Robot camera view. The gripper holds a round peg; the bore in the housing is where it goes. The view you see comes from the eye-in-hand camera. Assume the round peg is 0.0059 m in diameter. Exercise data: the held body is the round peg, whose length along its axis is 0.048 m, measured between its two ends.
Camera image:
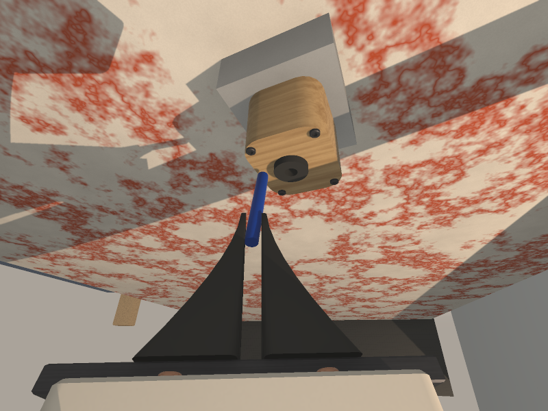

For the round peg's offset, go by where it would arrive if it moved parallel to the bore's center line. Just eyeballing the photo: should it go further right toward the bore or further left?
It should go further right.
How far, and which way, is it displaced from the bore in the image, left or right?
15.0 mm left
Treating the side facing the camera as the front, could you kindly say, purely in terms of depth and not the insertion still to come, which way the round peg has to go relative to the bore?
Toward the front
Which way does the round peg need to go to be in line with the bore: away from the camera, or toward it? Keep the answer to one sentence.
It needs to go toward the camera.
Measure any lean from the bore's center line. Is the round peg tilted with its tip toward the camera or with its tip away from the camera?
It's tilted 21.9° with its tip away from the camera.
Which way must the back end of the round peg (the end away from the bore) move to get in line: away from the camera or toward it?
Away from the camera
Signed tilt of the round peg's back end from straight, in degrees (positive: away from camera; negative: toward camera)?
-21.9°
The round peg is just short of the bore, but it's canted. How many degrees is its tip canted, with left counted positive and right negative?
-2.8°
